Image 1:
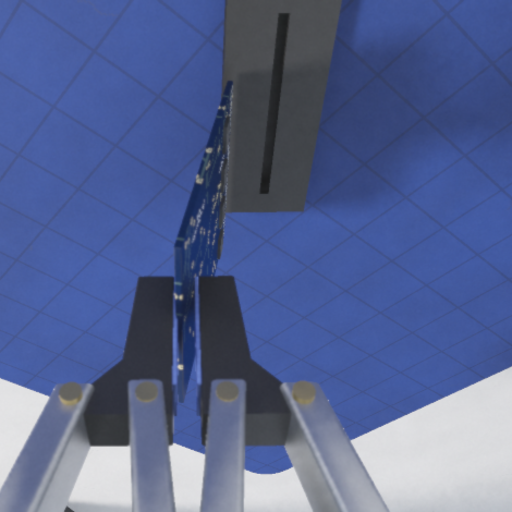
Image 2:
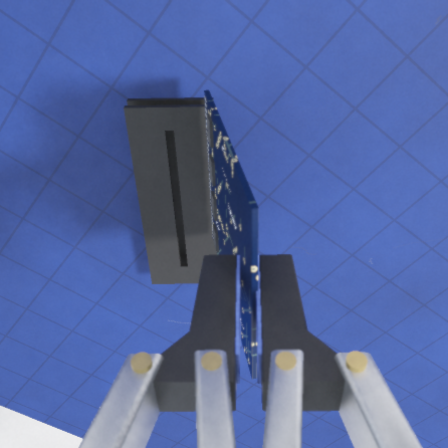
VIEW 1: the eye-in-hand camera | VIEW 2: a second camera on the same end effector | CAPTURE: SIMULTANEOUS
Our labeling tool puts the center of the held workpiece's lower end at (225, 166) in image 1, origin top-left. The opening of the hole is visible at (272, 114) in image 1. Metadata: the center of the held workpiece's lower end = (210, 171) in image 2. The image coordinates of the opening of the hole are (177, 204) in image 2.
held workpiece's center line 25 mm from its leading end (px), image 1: (211, 218)
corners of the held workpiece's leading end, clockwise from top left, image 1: (227, 83), (233, 83), (224, 233), (219, 233)
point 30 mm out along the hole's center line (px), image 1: (285, 177)
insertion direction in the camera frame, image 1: [0.00, -0.72, 0.69]
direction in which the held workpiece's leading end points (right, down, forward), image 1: [0.22, -0.70, 0.68]
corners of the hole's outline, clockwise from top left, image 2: (164, 130), (173, 130), (187, 266), (180, 266)
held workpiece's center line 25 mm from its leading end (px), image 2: (223, 210)
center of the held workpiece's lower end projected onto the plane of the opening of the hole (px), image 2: (211, 166)
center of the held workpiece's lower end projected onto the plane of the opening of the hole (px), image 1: (225, 160)
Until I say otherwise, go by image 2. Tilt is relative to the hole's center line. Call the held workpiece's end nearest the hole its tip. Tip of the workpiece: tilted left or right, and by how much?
Left by 12°
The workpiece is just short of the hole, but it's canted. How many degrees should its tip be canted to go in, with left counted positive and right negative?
-12°
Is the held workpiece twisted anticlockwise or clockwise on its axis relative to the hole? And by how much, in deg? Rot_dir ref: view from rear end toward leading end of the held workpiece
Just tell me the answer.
0°
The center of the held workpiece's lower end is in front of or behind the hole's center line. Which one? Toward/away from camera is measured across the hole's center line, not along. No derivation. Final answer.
in front
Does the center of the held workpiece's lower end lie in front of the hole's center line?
yes
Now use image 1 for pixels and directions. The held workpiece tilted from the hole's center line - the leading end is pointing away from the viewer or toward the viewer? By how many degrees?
3° away
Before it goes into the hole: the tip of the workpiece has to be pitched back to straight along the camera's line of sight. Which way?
Toward the lens
